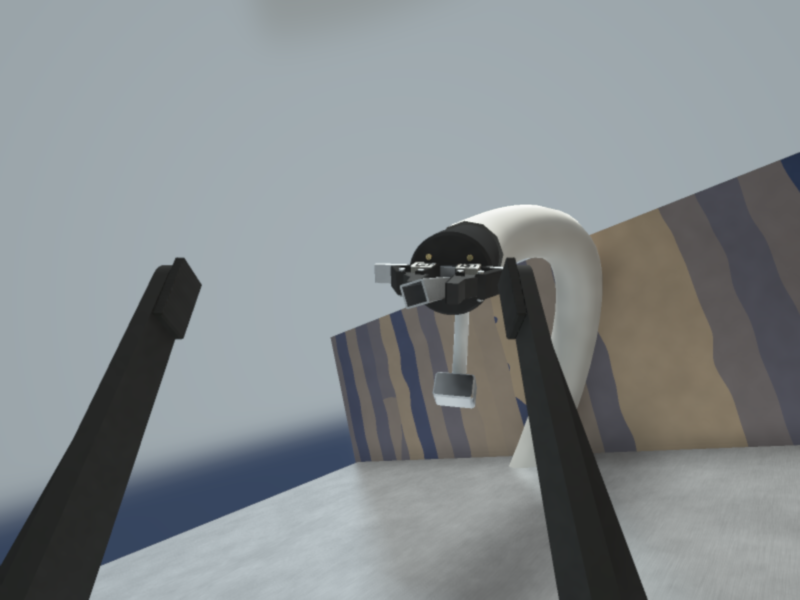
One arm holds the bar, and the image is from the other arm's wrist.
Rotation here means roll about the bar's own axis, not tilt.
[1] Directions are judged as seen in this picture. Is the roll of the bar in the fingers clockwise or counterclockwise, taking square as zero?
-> counterclockwise
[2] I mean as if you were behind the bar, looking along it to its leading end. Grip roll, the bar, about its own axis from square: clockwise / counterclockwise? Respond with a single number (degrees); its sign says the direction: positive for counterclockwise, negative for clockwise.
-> -18.9
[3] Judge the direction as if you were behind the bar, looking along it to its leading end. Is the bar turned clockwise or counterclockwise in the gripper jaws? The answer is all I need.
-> clockwise
